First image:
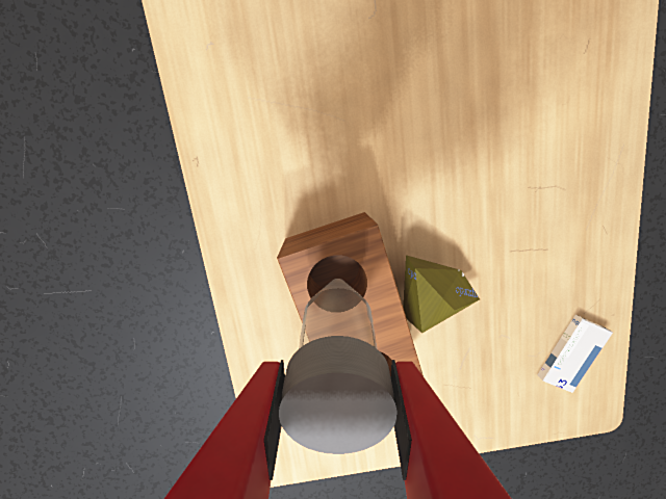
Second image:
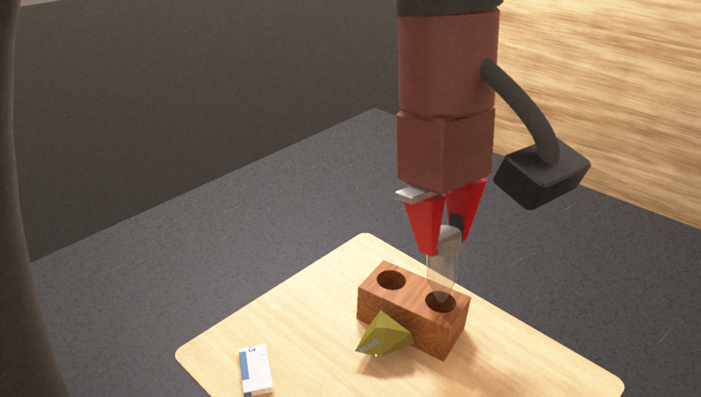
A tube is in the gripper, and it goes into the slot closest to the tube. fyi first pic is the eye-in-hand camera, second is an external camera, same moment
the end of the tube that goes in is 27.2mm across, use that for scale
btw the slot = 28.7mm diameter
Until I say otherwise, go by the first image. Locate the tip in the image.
[337, 284]
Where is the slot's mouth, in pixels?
[337, 284]
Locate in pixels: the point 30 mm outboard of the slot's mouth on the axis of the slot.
[342, 311]
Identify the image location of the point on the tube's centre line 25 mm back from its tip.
[337, 317]
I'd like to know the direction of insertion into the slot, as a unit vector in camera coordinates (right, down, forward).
[-0.06, -0.23, 0.97]
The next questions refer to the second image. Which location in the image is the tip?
[441, 300]
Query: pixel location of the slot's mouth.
[440, 301]
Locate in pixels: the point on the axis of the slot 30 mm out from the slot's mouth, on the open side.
[444, 277]
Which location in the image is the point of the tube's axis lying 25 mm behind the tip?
[441, 277]
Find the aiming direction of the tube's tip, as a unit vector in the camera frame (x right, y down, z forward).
[0.05, 0.92, 0.39]
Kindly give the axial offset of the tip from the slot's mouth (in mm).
1.8
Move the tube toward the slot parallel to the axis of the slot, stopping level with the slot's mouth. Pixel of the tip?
[440, 301]
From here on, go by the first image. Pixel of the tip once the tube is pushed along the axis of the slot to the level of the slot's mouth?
[337, 283]
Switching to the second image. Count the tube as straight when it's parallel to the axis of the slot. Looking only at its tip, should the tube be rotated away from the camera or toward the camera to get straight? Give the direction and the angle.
Away from the camera, 10°
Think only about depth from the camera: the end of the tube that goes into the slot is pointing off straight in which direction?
Toward the camera
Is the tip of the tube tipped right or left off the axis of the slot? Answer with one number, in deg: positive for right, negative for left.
7
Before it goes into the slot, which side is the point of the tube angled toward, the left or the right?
It's angled toward the right.
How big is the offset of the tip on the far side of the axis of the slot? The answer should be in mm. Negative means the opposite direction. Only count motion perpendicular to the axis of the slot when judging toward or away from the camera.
-0.4
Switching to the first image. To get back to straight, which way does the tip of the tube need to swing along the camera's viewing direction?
Away from the camera
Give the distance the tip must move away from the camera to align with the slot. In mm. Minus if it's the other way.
0.4
